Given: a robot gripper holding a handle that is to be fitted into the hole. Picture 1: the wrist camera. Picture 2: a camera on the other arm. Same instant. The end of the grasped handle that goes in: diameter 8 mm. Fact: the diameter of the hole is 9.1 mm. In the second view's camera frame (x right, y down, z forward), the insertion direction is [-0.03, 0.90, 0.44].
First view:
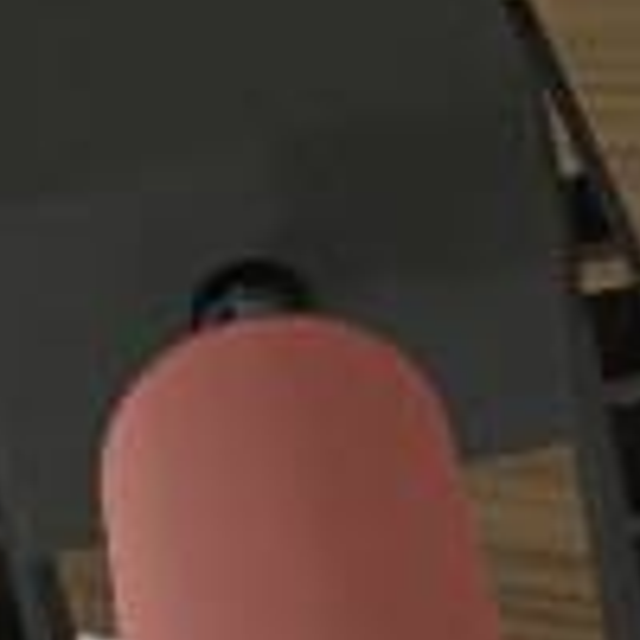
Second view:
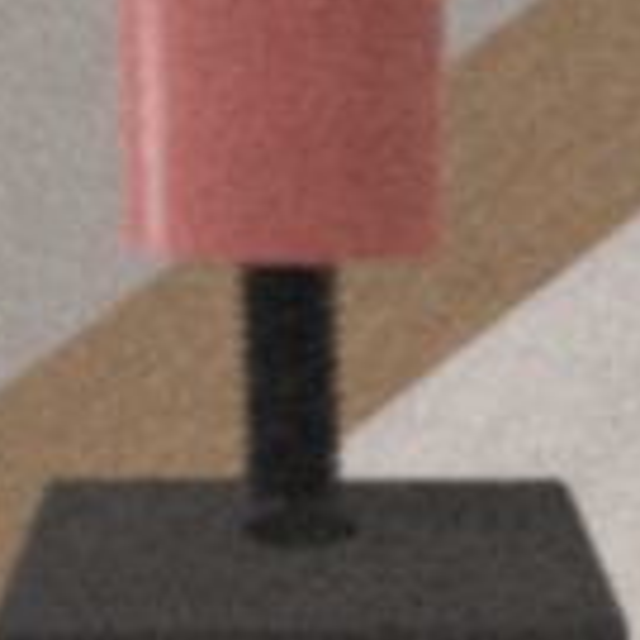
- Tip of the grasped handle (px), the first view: (251, 335)
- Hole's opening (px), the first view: (252, 312)
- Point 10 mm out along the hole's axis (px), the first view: (268, 389)
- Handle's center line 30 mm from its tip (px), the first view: (296, 568)
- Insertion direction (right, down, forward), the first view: [-0.09, -0.42, 0.90]
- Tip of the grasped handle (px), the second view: (293, 497)
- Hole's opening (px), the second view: (299, 528)
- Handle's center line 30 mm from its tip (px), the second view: (284, 75)
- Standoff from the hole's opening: 3 mm
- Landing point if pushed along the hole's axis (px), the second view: (293, 529)
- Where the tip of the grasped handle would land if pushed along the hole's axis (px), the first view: (247, 316)
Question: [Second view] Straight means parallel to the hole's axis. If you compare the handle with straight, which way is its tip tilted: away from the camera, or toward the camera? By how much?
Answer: Toward the camera, 5 degrees
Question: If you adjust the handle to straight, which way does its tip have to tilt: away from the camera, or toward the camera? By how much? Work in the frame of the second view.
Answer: Away from the camera, 5 degrees
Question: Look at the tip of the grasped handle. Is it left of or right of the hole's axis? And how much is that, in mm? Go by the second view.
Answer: 0 mm
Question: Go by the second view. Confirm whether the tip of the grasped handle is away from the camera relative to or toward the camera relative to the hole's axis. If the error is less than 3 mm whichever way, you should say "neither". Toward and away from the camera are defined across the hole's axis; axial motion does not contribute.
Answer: neither
